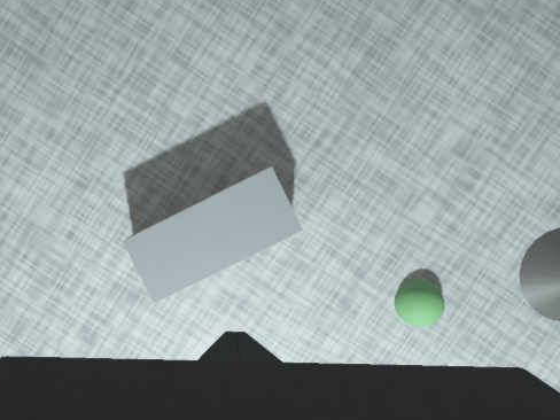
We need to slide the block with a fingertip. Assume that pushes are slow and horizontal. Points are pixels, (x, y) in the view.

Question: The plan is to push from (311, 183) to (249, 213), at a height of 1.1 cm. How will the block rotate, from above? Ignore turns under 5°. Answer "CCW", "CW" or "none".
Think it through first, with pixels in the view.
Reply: In the view, it goes mostly left.
The center of mass is at (212, 232).
The push's line passes through the center of mass.
Pushing left, through the center of mass, slides it with almost no turn.
Answer: none
